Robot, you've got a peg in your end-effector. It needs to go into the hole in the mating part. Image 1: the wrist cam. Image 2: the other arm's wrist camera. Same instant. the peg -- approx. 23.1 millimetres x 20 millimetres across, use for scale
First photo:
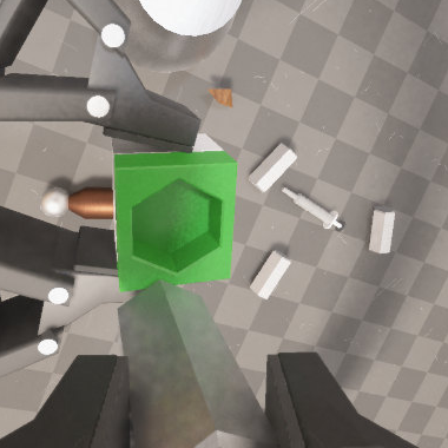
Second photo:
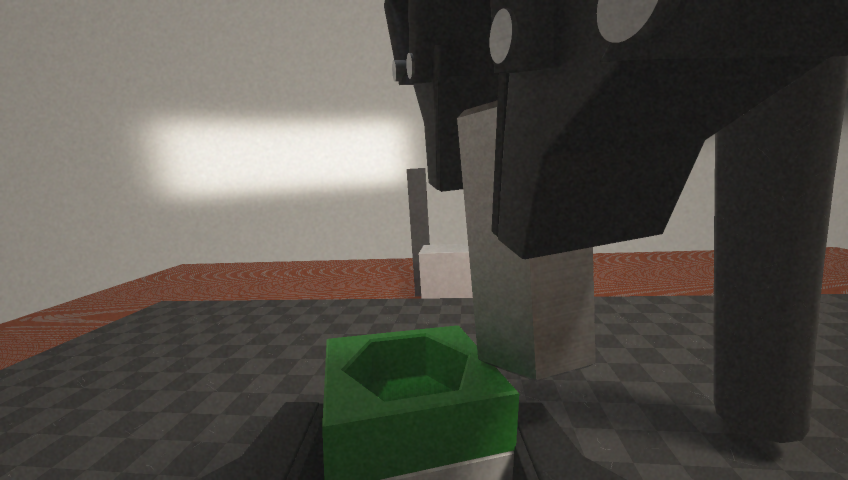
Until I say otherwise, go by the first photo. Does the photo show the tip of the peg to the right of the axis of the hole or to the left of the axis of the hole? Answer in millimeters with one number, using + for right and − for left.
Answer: -10.3
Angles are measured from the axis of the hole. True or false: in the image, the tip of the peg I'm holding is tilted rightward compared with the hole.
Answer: False
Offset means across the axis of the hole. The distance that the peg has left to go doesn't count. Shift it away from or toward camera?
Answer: Toward
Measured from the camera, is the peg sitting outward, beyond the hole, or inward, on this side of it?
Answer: Outward
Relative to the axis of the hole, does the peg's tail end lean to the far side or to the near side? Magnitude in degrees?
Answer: near side, 6.1 degrees
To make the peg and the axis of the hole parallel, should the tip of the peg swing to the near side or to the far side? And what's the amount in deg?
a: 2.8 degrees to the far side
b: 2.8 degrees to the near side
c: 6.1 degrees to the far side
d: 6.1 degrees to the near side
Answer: d
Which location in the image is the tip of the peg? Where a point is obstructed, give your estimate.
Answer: (159, 320)
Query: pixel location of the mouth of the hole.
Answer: (178, 228)
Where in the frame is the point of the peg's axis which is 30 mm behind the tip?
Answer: (190, 418)
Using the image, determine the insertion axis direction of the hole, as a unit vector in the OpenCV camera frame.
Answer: [-0.26, -0.30, 0.92]
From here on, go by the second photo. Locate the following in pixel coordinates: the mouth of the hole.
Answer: (409, 360)
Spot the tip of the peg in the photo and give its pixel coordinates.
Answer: (532, 351)
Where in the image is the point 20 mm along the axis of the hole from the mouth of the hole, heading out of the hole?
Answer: (409, 257)
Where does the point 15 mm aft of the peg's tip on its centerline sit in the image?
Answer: (528, 277)
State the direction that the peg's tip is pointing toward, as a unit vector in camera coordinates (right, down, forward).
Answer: [0.11, 0.98, 0.16]
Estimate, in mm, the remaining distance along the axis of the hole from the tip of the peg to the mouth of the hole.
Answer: 1.3 mm
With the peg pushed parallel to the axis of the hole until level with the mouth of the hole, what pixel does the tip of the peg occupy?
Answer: (532, 357)
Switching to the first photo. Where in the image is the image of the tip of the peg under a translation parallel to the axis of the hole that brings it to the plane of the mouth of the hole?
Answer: (159, 317)
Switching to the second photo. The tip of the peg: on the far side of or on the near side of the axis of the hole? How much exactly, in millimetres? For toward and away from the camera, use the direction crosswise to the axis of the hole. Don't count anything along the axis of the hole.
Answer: far side, 5.6 mm
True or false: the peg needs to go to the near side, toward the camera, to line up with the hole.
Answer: True
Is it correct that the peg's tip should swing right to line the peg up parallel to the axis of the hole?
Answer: no
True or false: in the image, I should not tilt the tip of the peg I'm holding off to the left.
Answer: False
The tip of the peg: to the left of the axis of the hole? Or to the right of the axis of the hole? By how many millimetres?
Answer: right, 23.5 mm
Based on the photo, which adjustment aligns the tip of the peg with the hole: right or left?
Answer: left
